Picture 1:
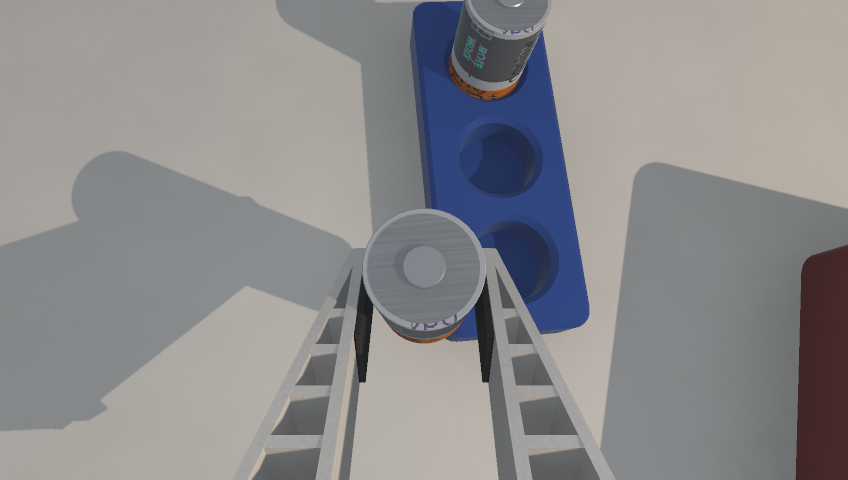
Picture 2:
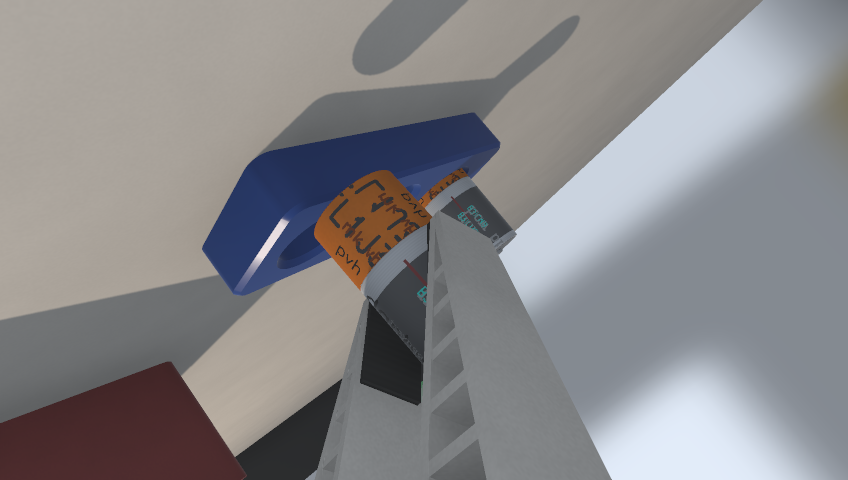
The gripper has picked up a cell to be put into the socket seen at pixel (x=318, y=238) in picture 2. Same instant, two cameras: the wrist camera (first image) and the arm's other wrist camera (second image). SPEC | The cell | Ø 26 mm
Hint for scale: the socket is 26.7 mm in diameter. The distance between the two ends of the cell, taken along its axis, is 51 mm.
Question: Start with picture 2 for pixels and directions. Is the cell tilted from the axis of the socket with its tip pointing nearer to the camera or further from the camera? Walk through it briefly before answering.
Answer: If it were straight, the cell would be seen about 73° from end-on
It's seen about 69° from end-on
Its back end leans 73 - 69 = 4° nearer to the camera, so its tip points further from the camera
Answer: Further
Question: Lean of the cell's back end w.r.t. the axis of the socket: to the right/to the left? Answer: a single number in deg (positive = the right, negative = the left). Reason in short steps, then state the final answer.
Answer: Tip at x=353, y=205
20 mm back along its center line: x=403, y=261
If it were straight, that would be at x=400, y=265
The difference has a component of 4.5 px to the right
At about 3.95 px/mm, that's 4.5 / 3.95 = 1.1 mm
Its back end leans asin(1.1 / 20) = 3° that way, so its tip points to the left
Answer: 3
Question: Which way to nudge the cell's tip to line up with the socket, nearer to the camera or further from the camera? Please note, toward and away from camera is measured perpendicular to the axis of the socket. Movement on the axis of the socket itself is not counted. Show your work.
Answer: Picture 2: tip at x=353, y=205, socket at x=318, y=238
Picture 1: tip at x=424, y=299, socket at x=512, y=258
Let g be the gap along the axis, d the offset away from picture 2's camera, and s the offset to the right in picture 2
s ≈ 13.6 mm
In picture 2 it looks -1.6 mm out along the axis: 0.96 g + 0.28 d - 0.01 s = -1.6
In picture 1 it looks -27.7 mm out along the axis: 0.34 g + 0.93 d - 0.14 s = -27.7
Solving: g = 7.3 mm, d = -30.4 mm
Answer: Further
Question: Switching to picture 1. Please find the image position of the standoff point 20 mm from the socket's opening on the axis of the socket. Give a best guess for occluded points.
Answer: x=530, y=242
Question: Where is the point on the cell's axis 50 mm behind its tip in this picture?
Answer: x=424, y=267
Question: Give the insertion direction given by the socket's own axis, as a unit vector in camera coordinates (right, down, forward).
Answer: [-0.09, 0.26, 0.96]
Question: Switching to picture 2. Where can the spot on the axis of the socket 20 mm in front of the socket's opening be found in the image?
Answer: x=356, y=288
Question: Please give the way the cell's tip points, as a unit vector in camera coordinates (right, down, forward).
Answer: [-0.66, -0.72, 0.23]
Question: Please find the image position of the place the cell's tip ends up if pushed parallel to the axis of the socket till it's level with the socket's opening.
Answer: x=337, y=184
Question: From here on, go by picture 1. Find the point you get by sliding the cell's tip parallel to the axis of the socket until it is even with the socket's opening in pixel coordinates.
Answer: x=421, y=303
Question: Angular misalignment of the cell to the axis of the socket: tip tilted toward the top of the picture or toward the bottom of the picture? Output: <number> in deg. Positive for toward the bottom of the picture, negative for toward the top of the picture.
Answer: -1
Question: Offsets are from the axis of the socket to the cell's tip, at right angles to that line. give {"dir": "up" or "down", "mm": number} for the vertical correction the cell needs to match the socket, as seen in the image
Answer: {"dir": "up", "mm": 15.1}
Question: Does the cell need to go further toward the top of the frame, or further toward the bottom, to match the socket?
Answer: Further toward the top
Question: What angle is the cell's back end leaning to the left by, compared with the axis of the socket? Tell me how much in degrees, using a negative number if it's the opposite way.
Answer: 5
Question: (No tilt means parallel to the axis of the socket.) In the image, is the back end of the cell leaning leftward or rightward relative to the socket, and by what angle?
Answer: Leftward, 5°
